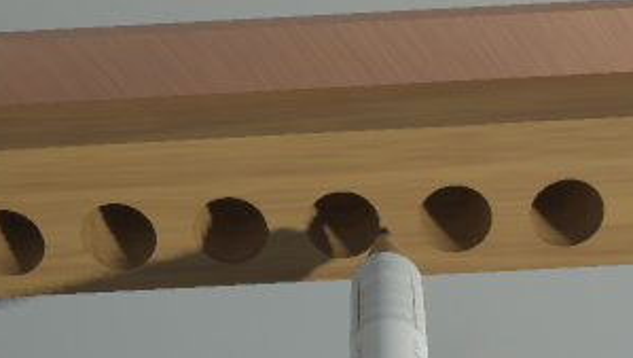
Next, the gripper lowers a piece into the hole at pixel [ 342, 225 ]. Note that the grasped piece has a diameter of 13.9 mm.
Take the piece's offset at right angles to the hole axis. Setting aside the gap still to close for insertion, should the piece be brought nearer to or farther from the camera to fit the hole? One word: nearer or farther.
nearer
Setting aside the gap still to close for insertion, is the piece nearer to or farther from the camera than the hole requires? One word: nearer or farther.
farther
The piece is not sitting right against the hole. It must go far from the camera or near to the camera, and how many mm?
Near to the camera, by 0.9 mm.
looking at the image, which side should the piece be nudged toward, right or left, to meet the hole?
left
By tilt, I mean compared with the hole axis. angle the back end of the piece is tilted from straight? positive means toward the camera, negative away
+2°
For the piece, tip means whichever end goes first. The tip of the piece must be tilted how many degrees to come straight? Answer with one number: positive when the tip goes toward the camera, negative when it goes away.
+2°
